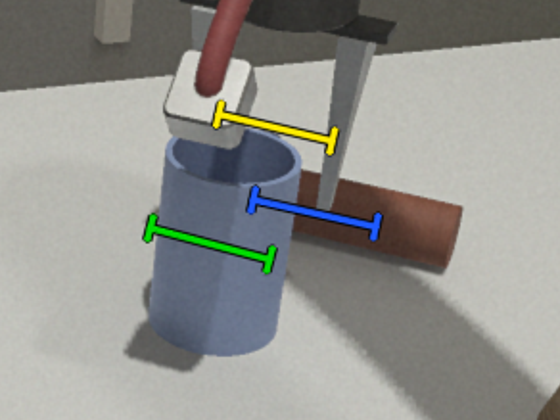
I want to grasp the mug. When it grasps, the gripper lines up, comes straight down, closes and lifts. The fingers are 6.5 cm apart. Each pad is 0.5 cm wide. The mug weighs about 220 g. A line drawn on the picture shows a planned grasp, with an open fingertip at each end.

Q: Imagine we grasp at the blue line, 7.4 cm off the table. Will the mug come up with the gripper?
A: Yes.
